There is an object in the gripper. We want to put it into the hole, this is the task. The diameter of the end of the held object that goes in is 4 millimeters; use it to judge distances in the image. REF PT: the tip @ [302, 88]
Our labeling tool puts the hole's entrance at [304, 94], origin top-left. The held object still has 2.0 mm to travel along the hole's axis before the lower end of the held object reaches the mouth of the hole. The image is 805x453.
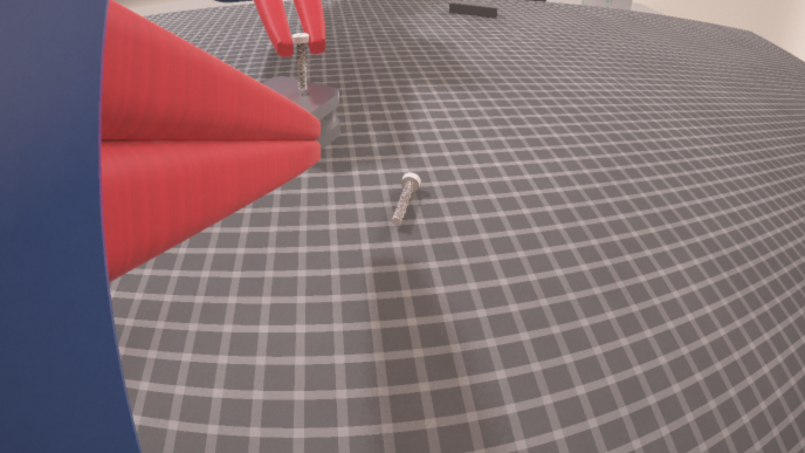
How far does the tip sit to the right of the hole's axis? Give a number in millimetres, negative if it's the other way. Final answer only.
-0.4

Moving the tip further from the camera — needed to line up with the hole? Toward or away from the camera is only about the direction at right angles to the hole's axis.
No

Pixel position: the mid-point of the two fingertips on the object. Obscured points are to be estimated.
[302, 49]

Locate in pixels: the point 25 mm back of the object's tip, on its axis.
[300, 37]

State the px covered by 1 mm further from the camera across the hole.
0.9

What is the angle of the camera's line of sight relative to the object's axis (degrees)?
71°

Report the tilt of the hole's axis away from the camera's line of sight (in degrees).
65°

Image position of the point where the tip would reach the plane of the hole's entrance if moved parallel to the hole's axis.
[303, 92]
